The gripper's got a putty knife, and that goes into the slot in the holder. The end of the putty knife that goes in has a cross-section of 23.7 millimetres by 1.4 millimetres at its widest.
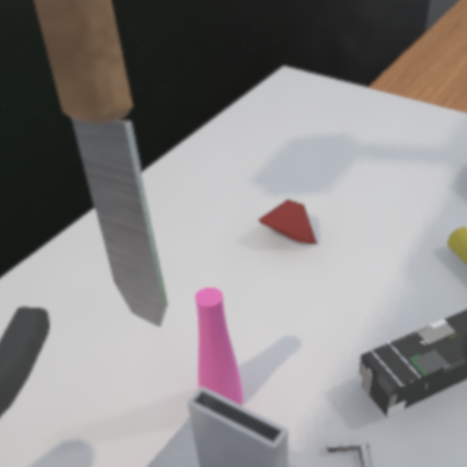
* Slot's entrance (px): (236, 415)
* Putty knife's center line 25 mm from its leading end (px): (125, 231)
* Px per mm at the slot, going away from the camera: 2.9
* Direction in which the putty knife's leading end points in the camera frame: [0.09, 0.84, 0.53]
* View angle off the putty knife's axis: 63.3°
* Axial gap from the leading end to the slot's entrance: 21.8 mm
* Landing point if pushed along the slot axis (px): (158, 372)
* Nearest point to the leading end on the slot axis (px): (231, 363)
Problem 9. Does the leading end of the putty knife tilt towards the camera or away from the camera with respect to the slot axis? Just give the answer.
Towards
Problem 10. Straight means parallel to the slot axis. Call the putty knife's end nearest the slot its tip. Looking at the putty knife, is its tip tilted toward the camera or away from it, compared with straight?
toward
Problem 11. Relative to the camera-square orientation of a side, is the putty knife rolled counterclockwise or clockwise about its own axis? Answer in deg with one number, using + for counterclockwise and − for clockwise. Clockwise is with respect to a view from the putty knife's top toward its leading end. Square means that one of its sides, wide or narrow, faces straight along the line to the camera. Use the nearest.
28.2
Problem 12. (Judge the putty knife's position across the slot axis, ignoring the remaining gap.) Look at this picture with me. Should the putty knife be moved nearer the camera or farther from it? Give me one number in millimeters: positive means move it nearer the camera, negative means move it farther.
+20.6 mm
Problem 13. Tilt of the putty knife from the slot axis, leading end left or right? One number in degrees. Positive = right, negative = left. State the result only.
1.3
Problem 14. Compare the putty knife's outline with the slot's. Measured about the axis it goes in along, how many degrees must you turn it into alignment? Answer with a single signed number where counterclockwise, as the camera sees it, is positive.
+13.4 degrees
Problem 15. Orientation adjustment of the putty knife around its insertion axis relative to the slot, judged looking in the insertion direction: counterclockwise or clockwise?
counterclockwise
